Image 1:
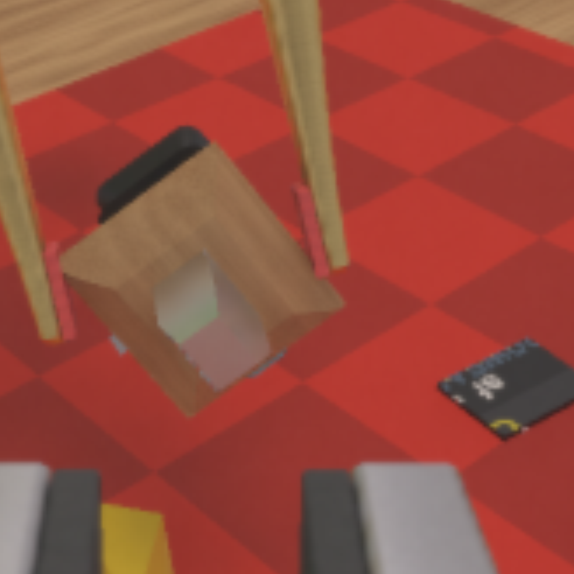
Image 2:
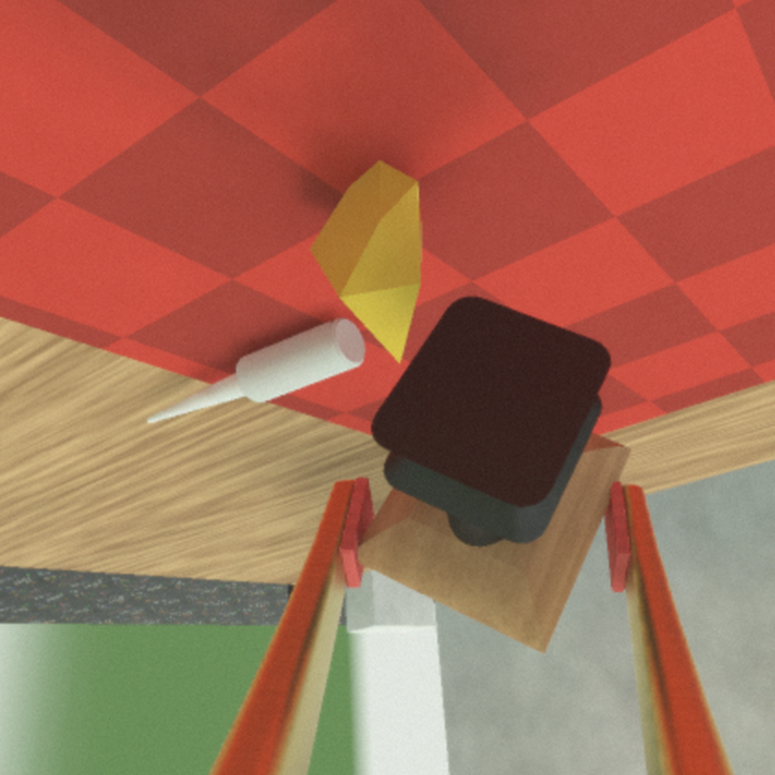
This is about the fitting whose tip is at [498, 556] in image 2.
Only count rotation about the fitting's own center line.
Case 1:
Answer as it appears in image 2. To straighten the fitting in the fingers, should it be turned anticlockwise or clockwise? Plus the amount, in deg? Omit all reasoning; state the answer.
anticlockwise, 25°

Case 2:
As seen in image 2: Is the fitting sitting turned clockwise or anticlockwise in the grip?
clockwise

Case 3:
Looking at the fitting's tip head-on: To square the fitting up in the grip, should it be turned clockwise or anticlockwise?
clockwise

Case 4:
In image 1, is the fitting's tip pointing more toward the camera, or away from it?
toward

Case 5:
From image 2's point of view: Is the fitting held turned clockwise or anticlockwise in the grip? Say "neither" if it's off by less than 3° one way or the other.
clockwise
